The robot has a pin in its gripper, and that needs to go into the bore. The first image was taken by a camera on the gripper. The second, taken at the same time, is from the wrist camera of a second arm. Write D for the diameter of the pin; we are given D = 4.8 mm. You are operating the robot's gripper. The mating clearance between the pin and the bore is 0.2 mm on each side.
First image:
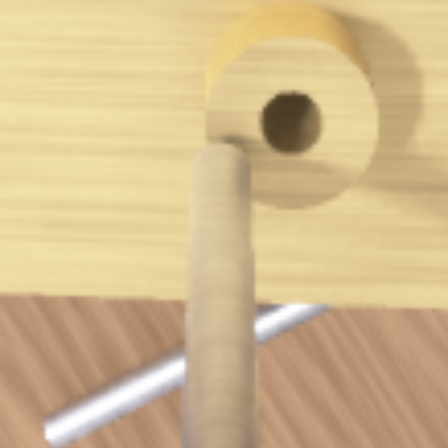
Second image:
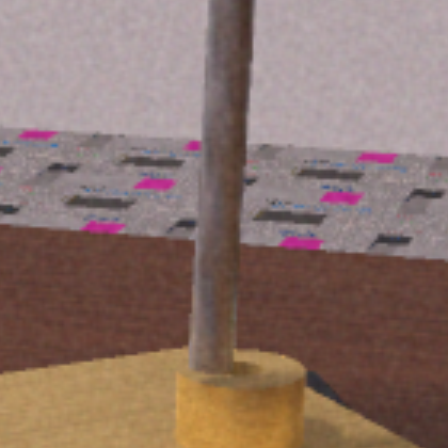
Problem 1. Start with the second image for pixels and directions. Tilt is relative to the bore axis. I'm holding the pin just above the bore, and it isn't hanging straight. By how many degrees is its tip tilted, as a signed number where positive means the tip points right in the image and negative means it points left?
-2°

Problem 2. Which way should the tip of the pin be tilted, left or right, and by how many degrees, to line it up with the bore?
Right, 2 degrees

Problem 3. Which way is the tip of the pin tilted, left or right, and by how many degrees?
Left, 2 degrees

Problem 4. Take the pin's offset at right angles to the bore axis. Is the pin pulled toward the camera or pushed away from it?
pulled

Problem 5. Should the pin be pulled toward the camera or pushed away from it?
pushed

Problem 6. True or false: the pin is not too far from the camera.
True

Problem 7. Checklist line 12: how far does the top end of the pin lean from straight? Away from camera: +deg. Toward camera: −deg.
-3°

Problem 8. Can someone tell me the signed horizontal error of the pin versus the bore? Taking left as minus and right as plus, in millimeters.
-3.2 mm
